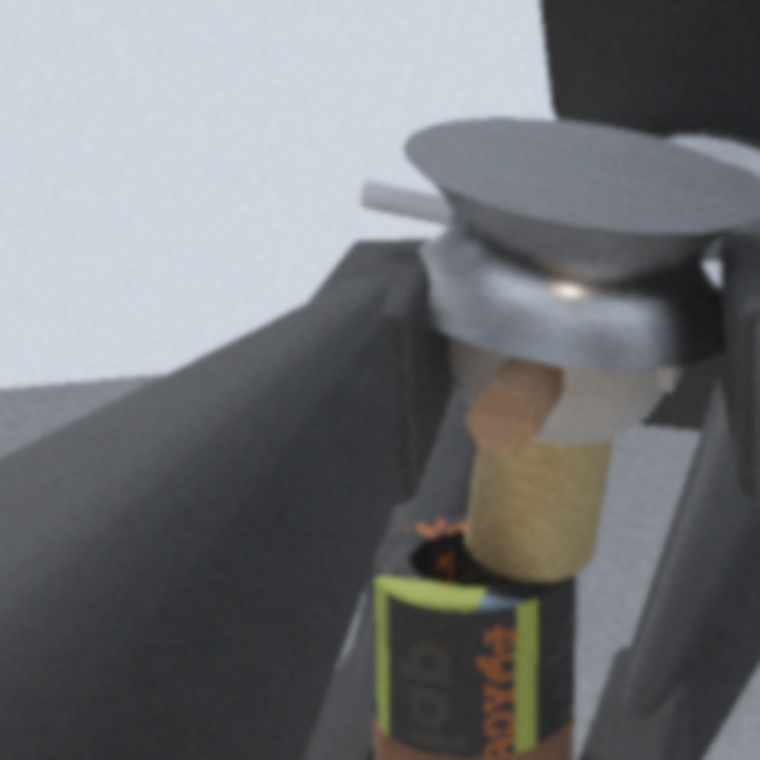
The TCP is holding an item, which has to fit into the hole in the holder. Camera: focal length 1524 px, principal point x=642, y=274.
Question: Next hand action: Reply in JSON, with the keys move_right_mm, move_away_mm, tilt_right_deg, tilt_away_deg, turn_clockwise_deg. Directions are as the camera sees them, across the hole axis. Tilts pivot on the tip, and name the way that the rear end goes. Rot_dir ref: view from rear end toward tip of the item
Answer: {"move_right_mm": -5.7, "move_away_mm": 1.0, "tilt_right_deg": -7, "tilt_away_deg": 5, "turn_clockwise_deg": 0}
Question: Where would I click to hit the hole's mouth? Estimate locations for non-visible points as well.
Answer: x=475, y=557
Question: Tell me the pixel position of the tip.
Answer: x=529, y=547
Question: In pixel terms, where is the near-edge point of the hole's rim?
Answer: x=473, y=588
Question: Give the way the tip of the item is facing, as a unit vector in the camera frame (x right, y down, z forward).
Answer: [-0.16, 0.93, 0.33]
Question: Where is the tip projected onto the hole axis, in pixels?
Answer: x=475, y=544
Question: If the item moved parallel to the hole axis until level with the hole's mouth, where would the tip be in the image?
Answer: x=529, y=560
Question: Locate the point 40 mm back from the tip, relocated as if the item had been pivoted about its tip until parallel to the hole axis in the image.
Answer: x=533, y=172
